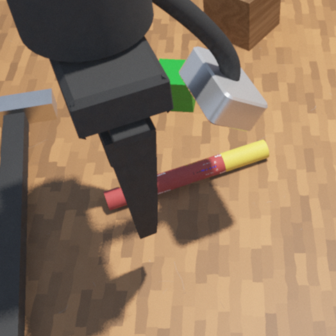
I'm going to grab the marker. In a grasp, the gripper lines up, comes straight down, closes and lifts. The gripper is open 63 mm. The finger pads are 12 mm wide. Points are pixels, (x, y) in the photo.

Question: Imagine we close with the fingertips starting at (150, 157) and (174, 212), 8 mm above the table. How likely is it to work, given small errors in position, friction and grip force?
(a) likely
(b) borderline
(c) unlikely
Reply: a
